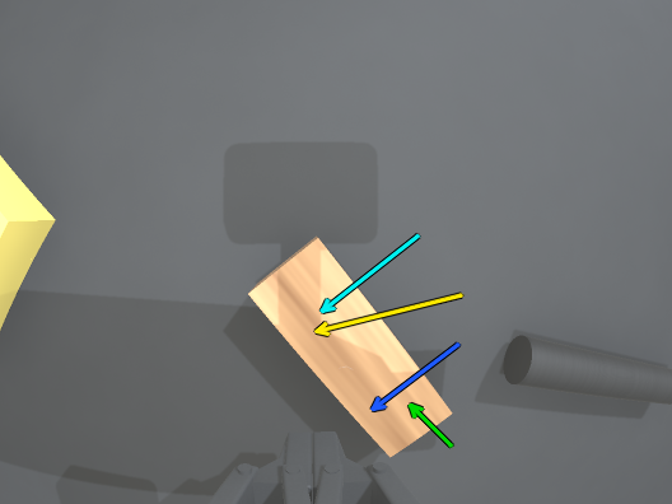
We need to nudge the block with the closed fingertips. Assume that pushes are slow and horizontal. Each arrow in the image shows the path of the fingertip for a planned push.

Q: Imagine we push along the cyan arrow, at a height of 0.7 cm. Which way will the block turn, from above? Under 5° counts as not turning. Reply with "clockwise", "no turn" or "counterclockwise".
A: counterclockwise
